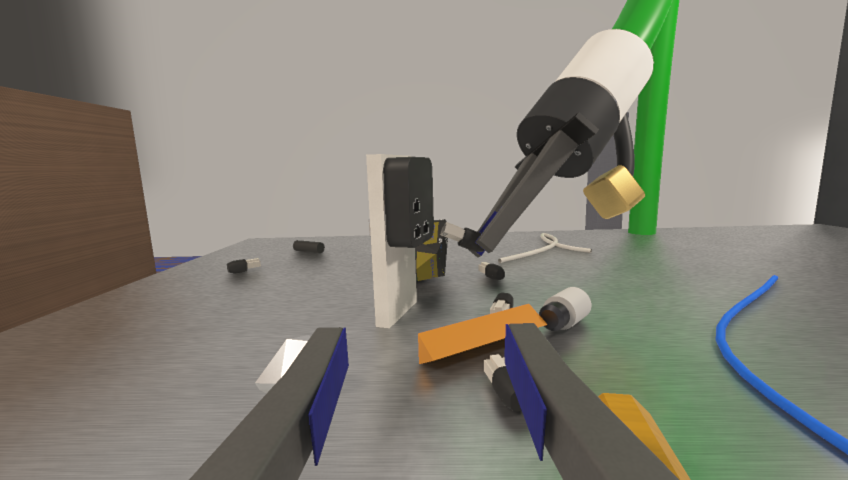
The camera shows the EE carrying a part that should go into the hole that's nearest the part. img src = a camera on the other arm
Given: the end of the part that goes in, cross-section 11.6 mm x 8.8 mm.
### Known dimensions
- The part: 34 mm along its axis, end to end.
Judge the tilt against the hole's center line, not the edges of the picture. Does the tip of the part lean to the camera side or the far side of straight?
It leans to the camera side, by 27°.

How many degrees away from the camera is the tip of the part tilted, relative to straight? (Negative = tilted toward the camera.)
-27°

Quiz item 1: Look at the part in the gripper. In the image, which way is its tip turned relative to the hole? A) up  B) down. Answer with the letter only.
A

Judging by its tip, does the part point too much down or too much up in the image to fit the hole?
up

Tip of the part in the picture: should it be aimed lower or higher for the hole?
lower
